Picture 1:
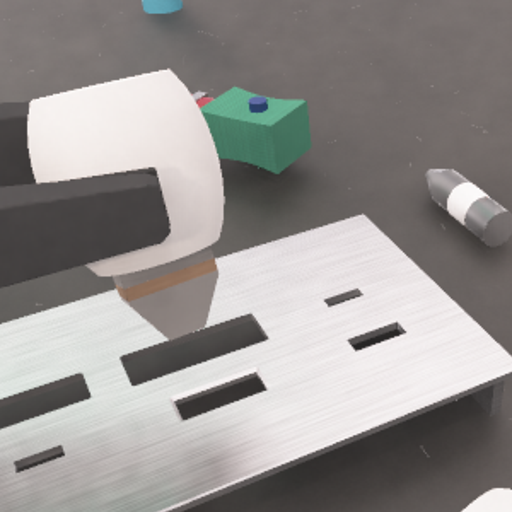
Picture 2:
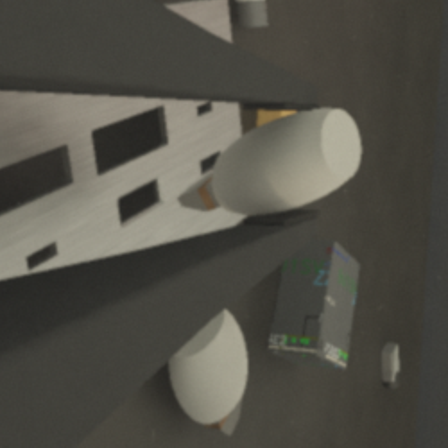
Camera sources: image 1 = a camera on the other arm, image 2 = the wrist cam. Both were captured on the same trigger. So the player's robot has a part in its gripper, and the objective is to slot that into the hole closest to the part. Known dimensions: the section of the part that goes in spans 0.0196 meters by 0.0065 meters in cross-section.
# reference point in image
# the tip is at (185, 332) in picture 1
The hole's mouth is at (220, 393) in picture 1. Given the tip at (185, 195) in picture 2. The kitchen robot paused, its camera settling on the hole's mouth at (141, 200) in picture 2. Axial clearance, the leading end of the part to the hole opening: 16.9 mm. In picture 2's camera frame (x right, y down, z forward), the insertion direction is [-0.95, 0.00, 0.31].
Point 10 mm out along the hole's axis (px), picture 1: (212, 359)
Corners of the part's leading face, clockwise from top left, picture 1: (166, 337), (200, 324), (205, 327), (170, 340)
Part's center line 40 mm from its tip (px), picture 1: (120, 137)
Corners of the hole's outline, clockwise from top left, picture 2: (118, 200), (159, 178), (162, 201), (122, 225)
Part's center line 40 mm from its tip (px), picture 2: (310, 153)
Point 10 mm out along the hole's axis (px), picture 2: (172, 202)
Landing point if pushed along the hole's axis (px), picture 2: (133, 194)
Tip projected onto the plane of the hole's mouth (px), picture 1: (201, 389)

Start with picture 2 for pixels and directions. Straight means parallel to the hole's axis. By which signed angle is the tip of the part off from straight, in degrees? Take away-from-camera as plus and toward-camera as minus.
+7°

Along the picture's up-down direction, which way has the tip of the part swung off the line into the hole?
Downward

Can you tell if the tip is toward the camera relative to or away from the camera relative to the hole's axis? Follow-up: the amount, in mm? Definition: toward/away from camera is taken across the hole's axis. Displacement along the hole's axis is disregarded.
Toward, 4.3 mm

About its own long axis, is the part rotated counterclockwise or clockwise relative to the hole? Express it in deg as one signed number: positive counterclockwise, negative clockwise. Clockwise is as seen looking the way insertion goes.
+7

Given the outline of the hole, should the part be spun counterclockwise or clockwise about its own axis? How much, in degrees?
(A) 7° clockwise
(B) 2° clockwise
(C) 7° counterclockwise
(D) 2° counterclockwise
A

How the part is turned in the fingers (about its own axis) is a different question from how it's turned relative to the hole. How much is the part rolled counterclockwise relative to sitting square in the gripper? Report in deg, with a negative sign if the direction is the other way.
+21

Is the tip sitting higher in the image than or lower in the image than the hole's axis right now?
Higher

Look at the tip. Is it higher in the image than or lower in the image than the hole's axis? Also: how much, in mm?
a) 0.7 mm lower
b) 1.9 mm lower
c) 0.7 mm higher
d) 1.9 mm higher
d

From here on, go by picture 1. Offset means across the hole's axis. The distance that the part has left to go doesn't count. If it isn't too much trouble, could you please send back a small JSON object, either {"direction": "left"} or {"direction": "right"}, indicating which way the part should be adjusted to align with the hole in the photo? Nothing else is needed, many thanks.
{"direction": "right"}

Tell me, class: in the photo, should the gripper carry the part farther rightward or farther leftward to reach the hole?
It should carry it farther rightward.
